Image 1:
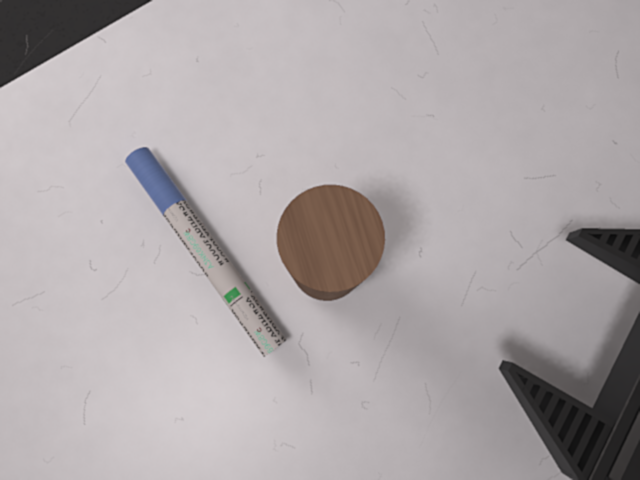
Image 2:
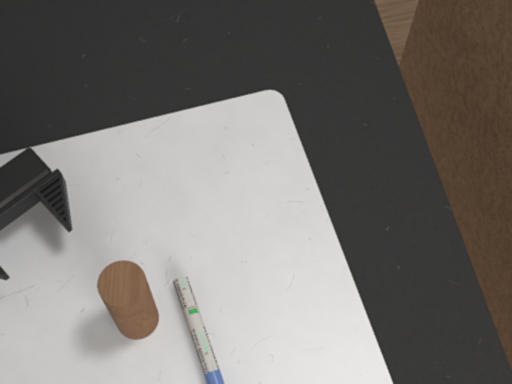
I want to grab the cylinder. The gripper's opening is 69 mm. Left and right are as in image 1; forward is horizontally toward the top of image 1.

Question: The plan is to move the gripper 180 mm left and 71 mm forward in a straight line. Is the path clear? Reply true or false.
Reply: false
